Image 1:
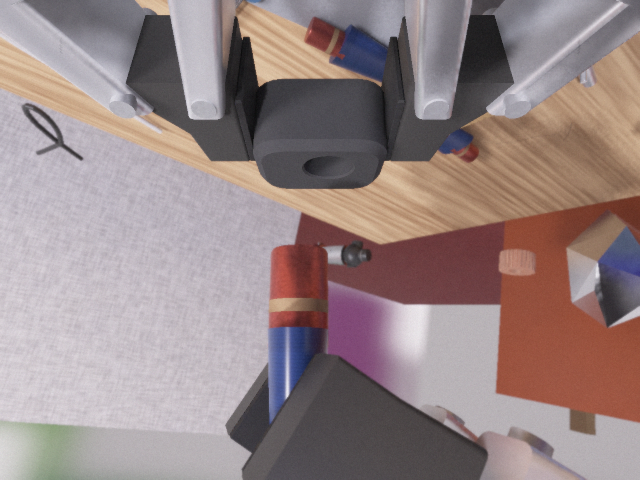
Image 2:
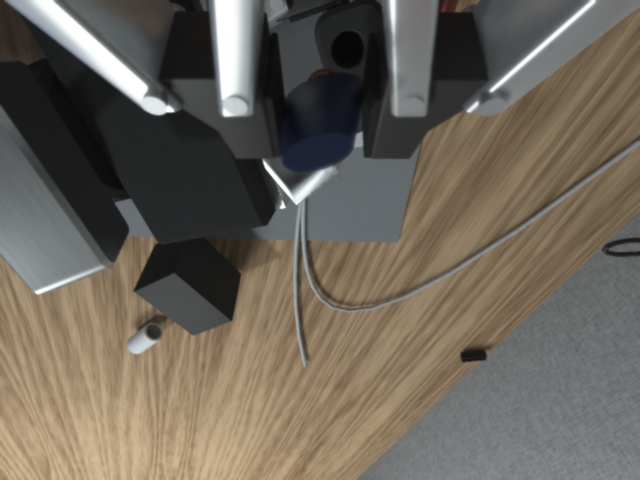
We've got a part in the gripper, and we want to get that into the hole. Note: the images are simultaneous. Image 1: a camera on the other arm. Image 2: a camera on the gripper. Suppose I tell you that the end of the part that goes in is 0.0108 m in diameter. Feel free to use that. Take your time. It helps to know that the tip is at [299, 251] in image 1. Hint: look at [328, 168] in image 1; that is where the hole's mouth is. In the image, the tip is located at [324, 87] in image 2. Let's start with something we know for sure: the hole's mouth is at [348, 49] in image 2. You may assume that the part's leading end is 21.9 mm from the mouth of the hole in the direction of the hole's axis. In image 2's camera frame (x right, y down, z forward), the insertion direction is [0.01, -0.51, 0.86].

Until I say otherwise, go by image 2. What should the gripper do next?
Shift the part 8.0 mm right and 8.6 mm up in the image. Then slide it straight in.
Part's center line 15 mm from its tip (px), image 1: [298, 332]
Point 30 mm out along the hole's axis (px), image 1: [329, 299]
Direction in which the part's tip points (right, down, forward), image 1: [0.00, -0.96, 0.27]
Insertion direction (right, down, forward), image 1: [0.00, -0.97, 0.26]
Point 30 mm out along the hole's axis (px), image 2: [354, 59]
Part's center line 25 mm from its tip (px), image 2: [322, 105]
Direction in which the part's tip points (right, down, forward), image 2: [0.03, -0.51, 0.86]
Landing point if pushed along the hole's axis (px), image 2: [324, 77]
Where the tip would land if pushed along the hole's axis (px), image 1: [300, 146]
